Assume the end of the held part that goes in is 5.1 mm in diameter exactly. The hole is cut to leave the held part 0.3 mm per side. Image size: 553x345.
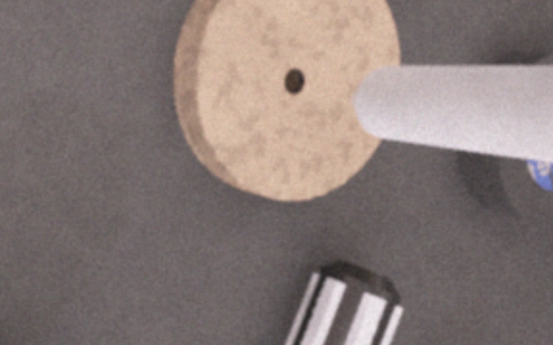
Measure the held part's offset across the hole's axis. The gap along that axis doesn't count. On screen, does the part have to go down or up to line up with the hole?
Up
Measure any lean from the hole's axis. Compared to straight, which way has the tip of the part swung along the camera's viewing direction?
Away from the camera
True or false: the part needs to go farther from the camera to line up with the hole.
False
